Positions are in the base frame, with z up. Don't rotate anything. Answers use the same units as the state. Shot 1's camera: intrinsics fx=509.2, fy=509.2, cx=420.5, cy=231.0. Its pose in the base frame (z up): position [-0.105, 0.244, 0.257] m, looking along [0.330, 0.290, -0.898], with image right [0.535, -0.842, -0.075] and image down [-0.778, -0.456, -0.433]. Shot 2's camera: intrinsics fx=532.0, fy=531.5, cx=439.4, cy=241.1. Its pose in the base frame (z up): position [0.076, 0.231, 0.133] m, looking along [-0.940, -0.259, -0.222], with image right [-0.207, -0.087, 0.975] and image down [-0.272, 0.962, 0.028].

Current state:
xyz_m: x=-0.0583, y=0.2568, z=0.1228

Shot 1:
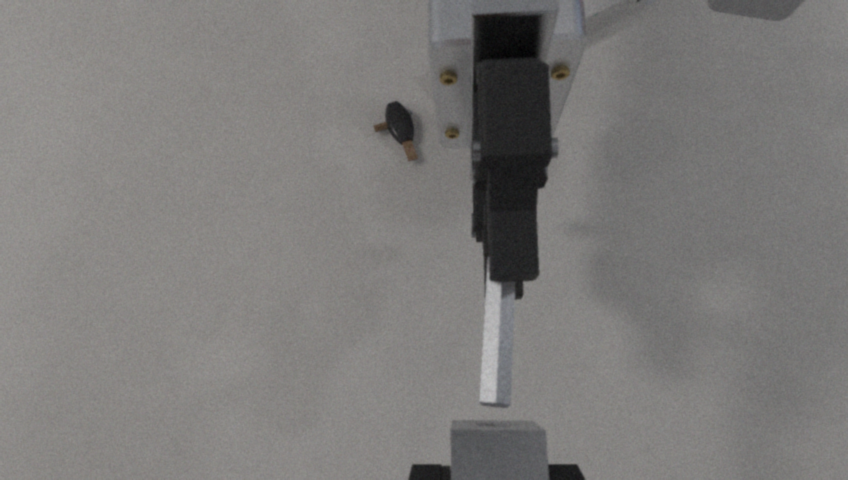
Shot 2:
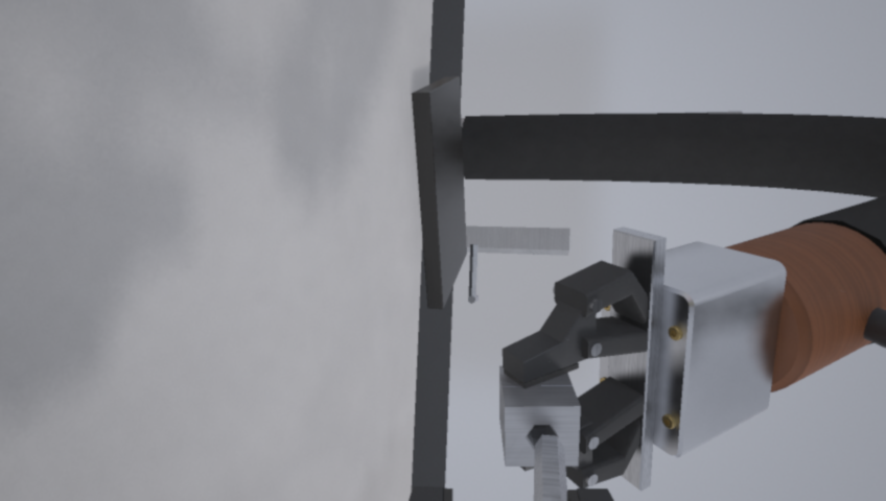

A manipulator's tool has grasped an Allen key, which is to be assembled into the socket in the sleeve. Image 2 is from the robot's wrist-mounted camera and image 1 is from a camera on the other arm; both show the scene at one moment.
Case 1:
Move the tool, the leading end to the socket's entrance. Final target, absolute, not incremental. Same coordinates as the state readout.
x=-0.0616, y=0.2548, z=0.1206
